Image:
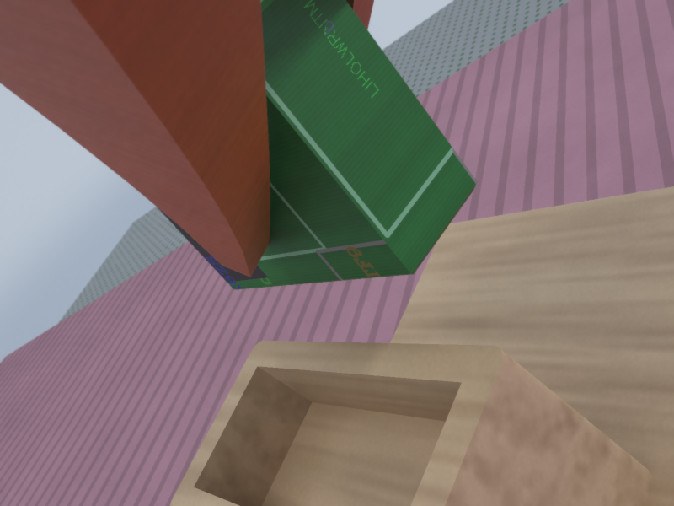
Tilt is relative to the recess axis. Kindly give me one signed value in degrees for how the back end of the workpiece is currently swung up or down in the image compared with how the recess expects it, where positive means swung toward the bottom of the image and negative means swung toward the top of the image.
-11.1°
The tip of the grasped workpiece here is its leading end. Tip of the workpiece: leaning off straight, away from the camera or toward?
Toward
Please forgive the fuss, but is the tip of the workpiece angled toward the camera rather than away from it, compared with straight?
Yes
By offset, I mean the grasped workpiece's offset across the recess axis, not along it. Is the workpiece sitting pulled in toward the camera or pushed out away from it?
Pushed out away from the camera, 11 mm.
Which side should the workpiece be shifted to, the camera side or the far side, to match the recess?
The camera side, 11 mm.
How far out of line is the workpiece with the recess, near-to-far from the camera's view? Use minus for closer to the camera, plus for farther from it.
+11 mm
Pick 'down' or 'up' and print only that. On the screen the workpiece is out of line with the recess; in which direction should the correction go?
down
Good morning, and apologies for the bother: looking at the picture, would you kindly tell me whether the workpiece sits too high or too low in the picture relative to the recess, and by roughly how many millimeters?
Too high, by 31 mm
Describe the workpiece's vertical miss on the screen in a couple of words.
Too far up
